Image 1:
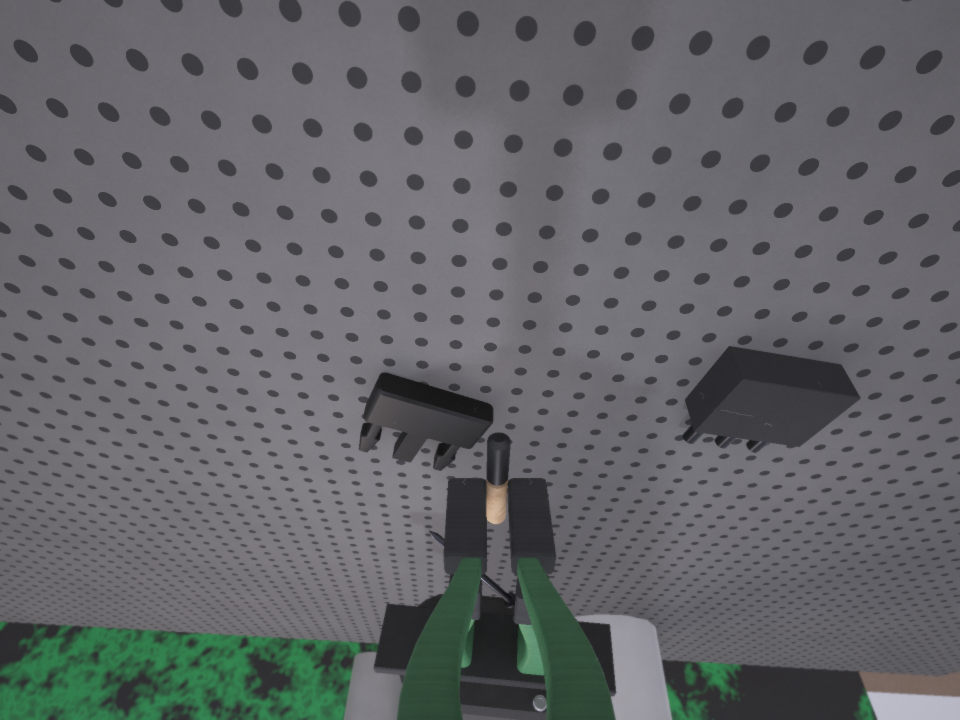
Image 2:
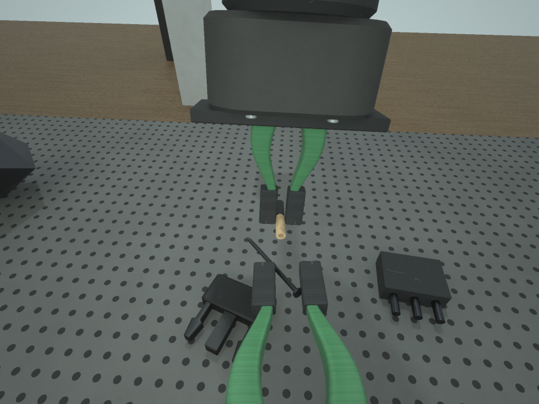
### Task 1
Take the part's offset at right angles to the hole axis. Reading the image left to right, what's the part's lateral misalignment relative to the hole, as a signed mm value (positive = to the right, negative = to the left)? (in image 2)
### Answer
-17.7 mm
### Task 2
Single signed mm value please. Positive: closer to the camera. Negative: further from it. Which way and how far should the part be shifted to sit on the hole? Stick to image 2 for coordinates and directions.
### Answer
-2.4
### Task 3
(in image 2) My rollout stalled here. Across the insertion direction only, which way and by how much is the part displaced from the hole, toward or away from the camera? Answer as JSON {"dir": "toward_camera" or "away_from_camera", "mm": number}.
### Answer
{"dir": "toward_camera", "mm": 2.4}
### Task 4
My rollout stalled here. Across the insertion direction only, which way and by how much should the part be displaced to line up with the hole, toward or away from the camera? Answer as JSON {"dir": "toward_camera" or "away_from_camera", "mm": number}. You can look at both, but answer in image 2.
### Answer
{"dir": "away_from_camera", "mm": 2.4}
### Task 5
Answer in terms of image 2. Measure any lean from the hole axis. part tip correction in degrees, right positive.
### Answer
33
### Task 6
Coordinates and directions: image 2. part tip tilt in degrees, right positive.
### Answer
-33
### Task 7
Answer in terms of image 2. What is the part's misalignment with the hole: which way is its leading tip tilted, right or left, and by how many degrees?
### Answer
Left, 33 degrees
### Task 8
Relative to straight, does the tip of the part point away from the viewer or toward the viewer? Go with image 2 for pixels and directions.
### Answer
away
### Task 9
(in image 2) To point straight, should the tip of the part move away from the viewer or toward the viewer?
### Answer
toward
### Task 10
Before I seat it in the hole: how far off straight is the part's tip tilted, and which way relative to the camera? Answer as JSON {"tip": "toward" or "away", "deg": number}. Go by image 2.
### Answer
{"tip": "away", "deg": 4}
